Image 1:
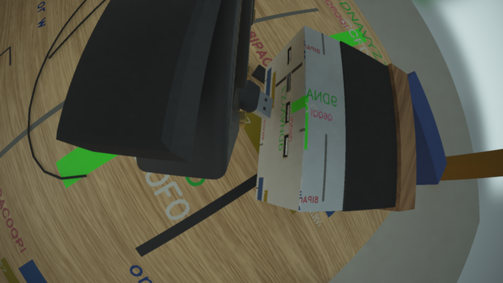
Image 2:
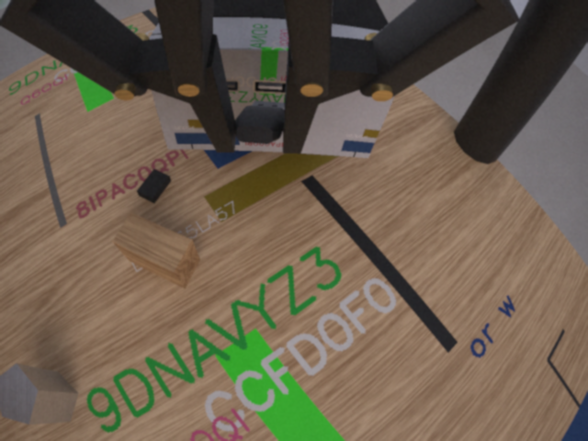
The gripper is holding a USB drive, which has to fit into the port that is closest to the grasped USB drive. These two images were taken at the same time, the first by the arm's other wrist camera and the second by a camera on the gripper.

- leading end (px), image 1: (268, 109)
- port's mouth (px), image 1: (287, 112)
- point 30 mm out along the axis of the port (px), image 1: (236, 101)
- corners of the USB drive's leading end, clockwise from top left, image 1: (267, 100), (273, 99), (270, 118), (264, 119)
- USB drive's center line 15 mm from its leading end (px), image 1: (249, 97)
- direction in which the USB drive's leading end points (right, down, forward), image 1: [0.68, 0.31, 0.66]
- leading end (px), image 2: (269, 107)
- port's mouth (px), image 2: (270, 87)
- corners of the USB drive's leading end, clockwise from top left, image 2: (254, 100), (285, 102), (285, 113), (254, 111)
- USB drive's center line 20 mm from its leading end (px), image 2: (260, 123)
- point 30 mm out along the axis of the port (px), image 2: (267, 140)
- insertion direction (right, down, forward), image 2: [-0.01, -0.88, 0.48]
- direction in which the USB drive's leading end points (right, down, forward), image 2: [0.09, -0.58, 0.81]
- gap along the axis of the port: 11 mm
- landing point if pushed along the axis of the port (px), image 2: (270, 89)
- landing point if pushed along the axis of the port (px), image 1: (286, 113)
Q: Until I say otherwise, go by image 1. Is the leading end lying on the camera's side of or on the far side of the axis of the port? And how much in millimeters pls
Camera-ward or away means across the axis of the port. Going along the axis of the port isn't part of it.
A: 1 mm to the far side
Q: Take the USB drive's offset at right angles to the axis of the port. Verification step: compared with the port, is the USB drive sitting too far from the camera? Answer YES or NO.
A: YES
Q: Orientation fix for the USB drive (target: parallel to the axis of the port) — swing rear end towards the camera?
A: no
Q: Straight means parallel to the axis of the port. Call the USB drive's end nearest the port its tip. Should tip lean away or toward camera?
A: toward
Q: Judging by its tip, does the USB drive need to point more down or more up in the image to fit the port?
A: up
